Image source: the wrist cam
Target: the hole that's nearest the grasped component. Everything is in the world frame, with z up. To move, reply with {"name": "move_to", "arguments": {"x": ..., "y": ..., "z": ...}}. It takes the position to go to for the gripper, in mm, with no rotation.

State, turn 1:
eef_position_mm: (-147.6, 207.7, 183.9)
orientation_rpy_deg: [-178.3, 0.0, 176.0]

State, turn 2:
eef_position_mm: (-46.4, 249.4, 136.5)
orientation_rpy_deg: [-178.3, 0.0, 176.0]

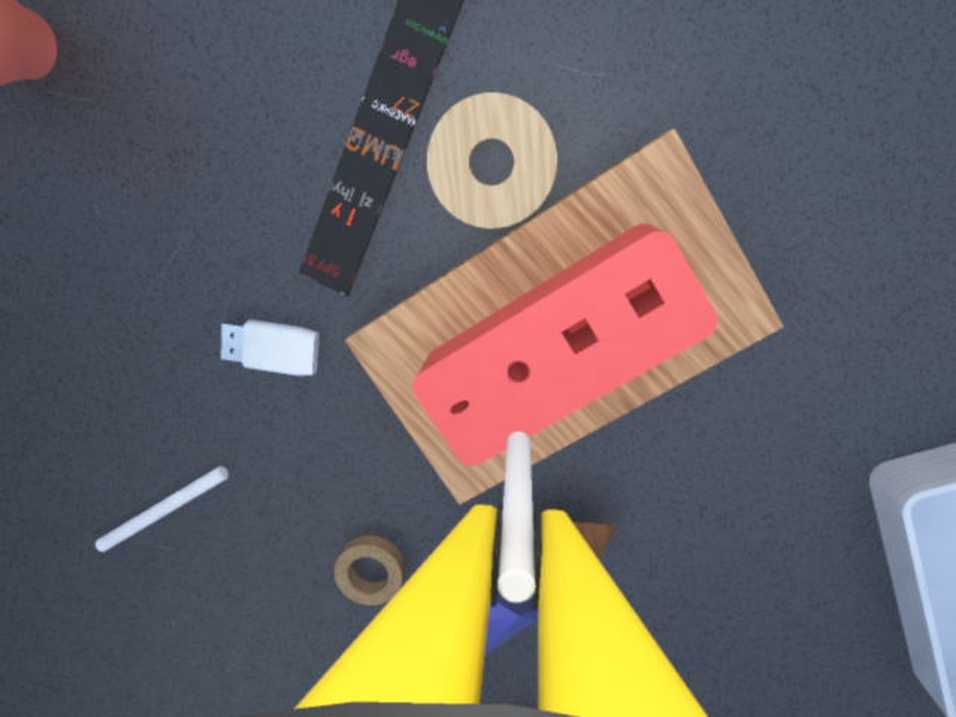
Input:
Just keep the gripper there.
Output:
{"name": "move_to", "arguments": {"x": -46.4, "y": 249.4, "z": 136.5}}
